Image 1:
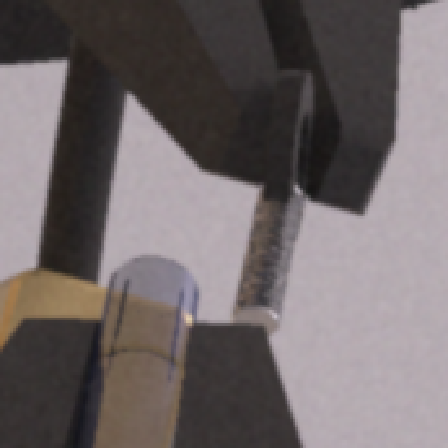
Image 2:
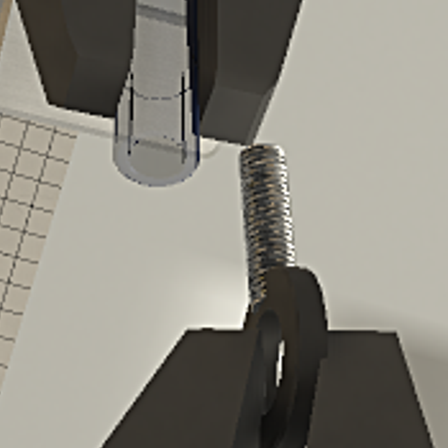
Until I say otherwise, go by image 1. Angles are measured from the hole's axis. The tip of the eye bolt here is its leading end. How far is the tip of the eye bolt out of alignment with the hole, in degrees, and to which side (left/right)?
4.0 degrees, left

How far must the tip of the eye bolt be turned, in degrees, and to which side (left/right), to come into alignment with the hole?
4.0 degrees, right

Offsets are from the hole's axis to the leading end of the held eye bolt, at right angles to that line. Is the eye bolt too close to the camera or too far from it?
Too far

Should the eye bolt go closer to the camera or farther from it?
Closer

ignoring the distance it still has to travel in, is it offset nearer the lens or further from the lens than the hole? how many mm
further from the lens, 3.8 mm

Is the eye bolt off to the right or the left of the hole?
It's off to the right.

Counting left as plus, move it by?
10.3 mm

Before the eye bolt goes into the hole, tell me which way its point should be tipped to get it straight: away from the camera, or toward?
Toward

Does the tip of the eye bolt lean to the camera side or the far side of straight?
It leans to the far side, by 12.3°.

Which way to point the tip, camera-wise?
Toward the camera.
